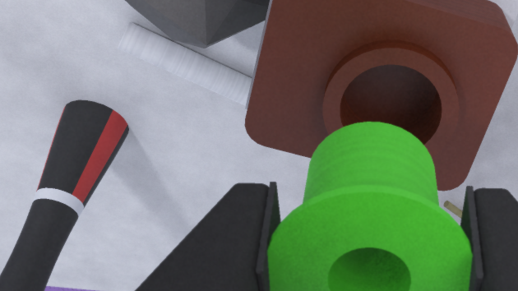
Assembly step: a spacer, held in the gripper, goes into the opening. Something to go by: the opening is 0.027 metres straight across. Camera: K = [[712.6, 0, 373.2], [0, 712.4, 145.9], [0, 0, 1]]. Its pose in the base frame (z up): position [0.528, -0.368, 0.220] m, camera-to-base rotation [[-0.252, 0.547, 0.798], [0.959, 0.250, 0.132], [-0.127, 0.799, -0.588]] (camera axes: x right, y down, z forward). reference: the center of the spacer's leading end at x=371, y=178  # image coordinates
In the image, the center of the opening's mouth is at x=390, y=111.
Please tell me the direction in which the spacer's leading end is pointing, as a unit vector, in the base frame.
[0.42, 0.00, -0.91]
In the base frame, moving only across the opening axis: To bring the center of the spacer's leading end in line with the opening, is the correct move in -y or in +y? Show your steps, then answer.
Move right ≈ 4.5 mm, along [-0.26, 0.96, -0.12]
Move away from the camera ≈ 5.8 mm, along [0.87, 0.29, 0.40]
y: 4.5 × 0.96 + 5.8 × 0.29 = 6.0 mm
So: +y
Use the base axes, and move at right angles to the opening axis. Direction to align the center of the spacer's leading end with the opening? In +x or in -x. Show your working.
Move right ≈ 4.5 mm, along [-0.26, 0.96, -0.12]
Move away from the camera ≈ 5.8 mm, along [0.87, 0.29, 0.40]
x: 4.5 × -0.26 + 5.8 × 0.87 = 3.9 mm
So: +x
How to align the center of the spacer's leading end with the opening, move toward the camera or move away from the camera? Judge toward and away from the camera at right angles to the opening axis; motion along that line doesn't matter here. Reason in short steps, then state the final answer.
Leading end at x=371, y=178, opening at x=390, y=111
Gap along the axis ≈ 42.2 mm
Pushed straight in, it lands at x=373, y=91
Its miss has a component of 20.1 px toward the camera
Scale that way ≈ 3.44 px/mm
Offset = 20.1 / 3.44 = 5.8 mm
So: away
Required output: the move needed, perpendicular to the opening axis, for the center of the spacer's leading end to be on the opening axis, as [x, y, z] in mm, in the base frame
[3.9, 6.0, 1.8]
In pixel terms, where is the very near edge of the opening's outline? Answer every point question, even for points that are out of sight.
x=390, y=64
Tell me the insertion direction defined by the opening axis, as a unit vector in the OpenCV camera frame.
[0.01, -0.49, 0.87]
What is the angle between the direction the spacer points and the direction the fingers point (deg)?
14°
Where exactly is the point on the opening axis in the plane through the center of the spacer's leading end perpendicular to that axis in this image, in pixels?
x=393, y=201
